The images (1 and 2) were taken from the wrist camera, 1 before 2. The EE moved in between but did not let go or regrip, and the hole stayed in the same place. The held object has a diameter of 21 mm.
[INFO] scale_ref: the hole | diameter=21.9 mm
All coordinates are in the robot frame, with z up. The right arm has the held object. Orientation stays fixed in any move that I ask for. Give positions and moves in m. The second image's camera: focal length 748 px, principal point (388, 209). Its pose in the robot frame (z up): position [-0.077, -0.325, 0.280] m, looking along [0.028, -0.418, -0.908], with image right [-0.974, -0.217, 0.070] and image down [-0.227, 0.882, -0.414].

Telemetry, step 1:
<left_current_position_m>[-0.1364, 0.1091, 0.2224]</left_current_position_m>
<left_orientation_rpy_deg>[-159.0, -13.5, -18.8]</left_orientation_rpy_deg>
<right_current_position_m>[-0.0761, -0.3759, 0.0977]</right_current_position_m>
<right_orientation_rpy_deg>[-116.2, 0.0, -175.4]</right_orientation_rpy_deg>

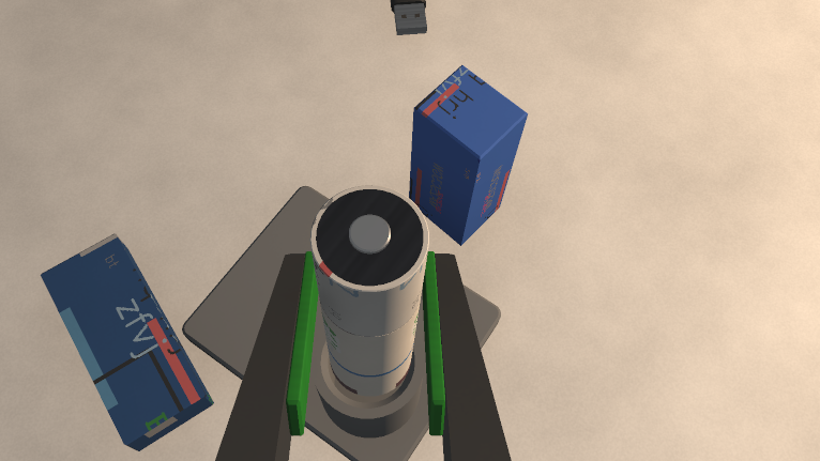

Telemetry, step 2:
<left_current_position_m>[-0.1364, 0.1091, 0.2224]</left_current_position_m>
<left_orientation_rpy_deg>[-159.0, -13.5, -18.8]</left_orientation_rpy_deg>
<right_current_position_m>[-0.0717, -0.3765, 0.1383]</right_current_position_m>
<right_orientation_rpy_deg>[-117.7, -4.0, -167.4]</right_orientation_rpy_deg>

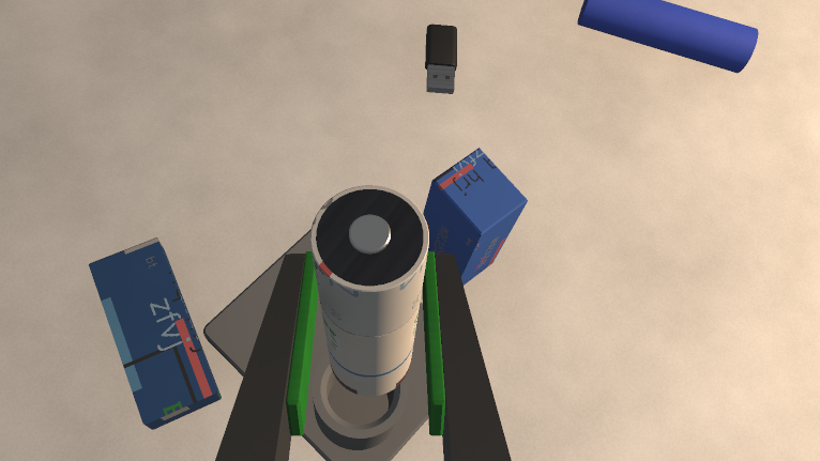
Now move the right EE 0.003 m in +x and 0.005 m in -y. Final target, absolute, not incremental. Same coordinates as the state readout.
[-0.0687, -0.3815, 0.1383]
